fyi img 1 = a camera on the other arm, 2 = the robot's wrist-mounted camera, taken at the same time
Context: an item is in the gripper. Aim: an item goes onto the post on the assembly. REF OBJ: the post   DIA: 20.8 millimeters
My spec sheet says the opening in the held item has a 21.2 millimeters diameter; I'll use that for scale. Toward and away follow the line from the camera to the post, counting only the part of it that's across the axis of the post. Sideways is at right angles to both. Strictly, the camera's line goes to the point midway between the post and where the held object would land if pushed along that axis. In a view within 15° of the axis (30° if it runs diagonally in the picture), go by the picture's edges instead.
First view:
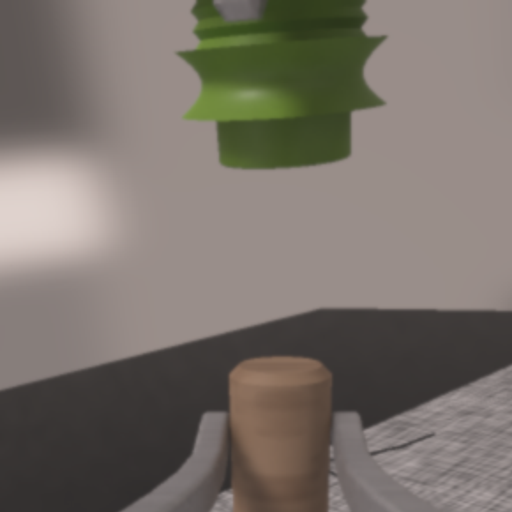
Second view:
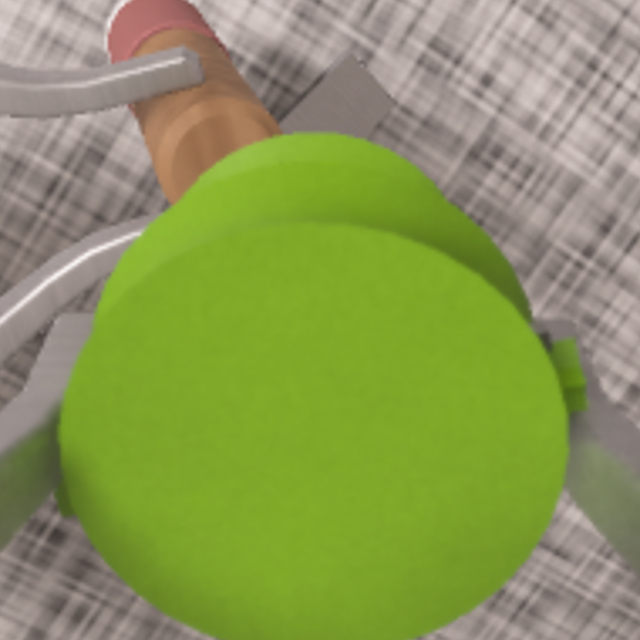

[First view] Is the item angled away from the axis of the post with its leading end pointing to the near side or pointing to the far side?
Far side

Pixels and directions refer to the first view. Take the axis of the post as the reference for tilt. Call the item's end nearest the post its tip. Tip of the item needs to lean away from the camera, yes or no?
No

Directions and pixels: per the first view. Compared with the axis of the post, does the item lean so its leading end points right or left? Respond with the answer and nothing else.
Right

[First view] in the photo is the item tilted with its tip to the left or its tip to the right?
right

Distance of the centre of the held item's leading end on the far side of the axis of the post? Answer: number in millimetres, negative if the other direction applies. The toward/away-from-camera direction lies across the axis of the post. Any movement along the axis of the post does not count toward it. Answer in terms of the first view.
4.7

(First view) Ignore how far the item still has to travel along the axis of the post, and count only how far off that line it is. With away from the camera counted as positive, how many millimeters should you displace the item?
-4.7 mm
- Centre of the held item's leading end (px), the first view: [284, 158]
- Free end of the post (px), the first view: [280, 364]
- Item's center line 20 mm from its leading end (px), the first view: [280, 36]
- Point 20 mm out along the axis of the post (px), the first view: [280, 262]
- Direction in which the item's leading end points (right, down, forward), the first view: [0.07, 0.86, 0.50]
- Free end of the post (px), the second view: [225, 167]
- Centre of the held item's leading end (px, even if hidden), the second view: [313, 256]
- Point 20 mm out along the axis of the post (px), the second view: [248, 210]
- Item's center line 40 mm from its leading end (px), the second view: [311, 417]
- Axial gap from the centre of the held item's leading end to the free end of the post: 39.0 mm
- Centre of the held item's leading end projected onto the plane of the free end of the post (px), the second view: [255, 164]
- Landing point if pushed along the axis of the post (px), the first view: [285, 360]

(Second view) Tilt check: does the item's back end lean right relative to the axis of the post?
No

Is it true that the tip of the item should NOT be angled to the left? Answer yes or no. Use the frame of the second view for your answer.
no
